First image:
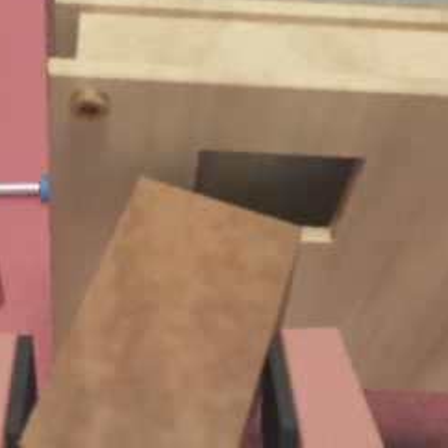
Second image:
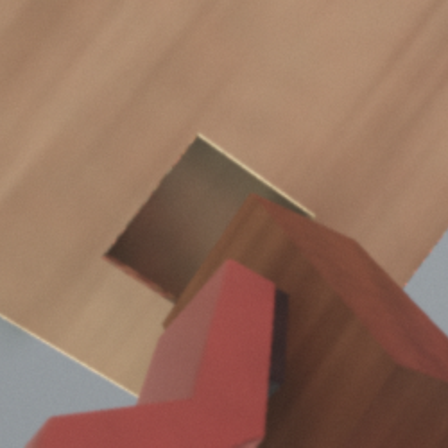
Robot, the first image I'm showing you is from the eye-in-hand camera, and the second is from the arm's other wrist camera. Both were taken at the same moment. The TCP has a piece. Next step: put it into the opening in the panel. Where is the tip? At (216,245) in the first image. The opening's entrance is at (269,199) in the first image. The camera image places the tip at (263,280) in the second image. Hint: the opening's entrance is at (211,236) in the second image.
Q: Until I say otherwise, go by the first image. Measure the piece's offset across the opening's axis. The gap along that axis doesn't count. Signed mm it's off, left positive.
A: 8.3 mm

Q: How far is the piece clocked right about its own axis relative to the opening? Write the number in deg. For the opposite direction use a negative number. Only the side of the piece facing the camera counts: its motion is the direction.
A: -5

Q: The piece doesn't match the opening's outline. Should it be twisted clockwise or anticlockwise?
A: clockwise

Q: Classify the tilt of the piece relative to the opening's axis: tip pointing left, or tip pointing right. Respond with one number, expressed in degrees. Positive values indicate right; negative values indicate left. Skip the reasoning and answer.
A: +20

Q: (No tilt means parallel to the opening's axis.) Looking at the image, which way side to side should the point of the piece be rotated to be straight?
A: Left

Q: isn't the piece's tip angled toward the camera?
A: no

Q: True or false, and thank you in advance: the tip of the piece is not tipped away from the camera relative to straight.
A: False
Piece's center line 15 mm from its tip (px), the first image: (182,338)
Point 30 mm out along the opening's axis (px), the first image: (287,402)
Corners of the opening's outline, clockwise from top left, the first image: (200,151), (365,159), (330,241), (184,234)
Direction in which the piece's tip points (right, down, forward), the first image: [0.37, -0.67, 0.65]
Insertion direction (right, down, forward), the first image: [0.02, -0.73, 0.68]
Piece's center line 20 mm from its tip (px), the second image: (326,364)
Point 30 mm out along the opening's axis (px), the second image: (240,323)
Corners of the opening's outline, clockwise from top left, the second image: (198,135), (312,216), (223,333), (104,257)
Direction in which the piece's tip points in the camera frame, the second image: [-0.48, -0.34, 0.81]
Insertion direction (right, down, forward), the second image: [-0.24, -0.14, 0.96]
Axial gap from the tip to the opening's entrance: 7.8 mm
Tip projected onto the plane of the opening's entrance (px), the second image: (254,260)
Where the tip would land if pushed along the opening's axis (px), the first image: (214,198)

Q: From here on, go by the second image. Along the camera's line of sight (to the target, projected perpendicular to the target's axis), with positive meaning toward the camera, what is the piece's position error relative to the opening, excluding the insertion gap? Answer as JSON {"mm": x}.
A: {"mm": -6.7}

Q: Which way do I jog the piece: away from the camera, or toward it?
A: toward
